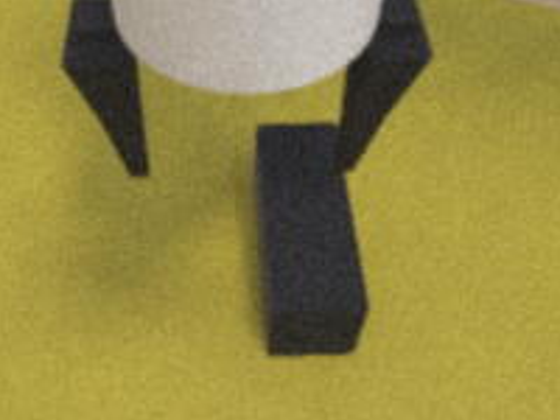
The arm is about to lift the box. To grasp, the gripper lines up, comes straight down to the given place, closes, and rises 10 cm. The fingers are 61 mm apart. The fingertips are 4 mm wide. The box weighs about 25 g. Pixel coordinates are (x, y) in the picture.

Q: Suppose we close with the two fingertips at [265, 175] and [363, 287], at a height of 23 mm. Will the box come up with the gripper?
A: No.
